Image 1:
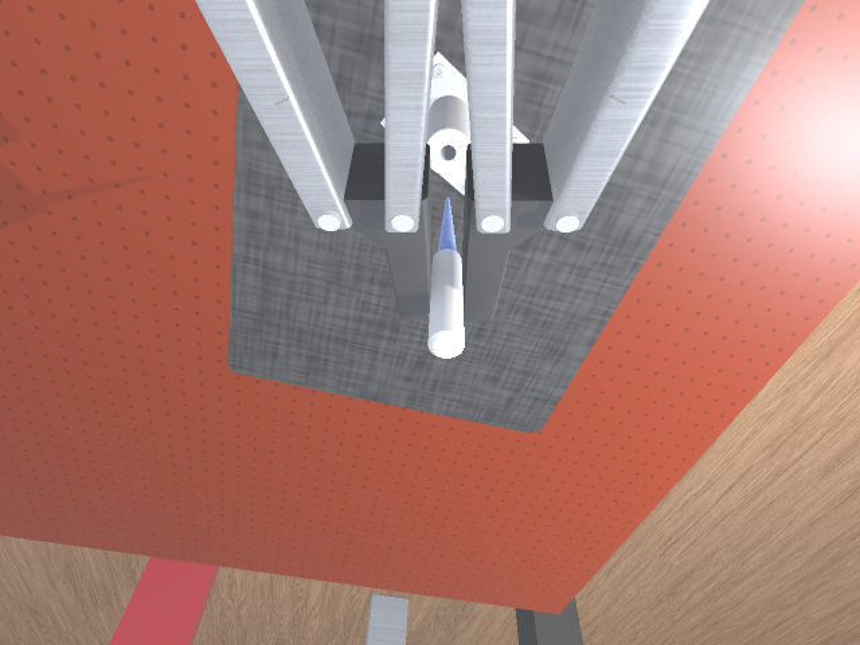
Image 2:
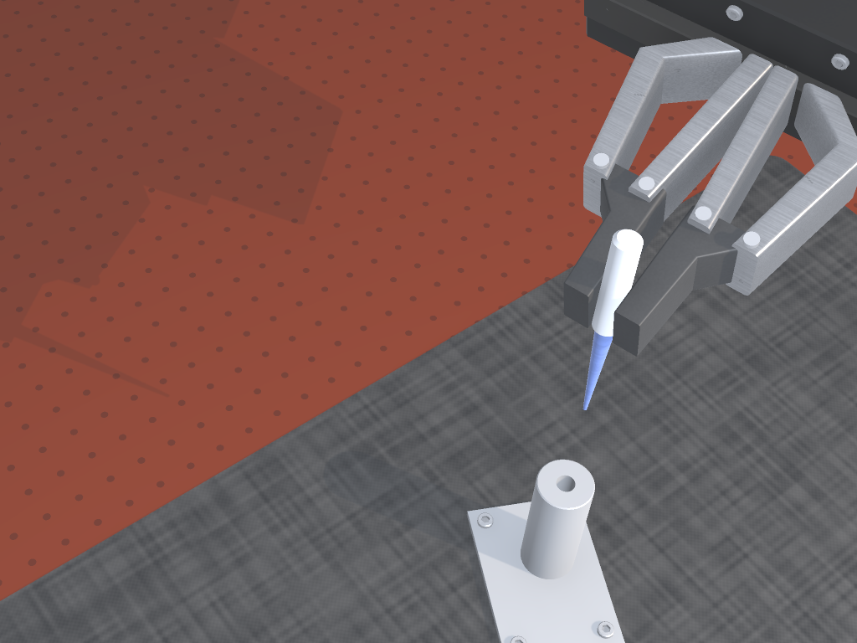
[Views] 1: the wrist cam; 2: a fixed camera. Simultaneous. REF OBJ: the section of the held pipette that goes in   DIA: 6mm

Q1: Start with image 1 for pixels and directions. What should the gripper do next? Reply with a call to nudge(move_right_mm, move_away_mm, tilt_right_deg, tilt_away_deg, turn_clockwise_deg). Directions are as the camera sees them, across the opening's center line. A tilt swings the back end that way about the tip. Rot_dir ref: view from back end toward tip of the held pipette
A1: nudge(0.0, 0.0, 0, 0, 0)
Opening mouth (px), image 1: (448, 153)
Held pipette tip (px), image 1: (447, 198)
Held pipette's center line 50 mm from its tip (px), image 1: (446, 280)
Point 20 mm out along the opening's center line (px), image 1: (448, 172)
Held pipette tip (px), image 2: (584, 408)
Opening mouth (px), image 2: (565, 483)
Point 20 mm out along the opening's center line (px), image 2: (574, 450)
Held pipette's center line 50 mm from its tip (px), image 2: (611, 304)
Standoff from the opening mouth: 43.0 mm
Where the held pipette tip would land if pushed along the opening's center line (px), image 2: (565, 483)
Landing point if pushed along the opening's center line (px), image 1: (448, 153)
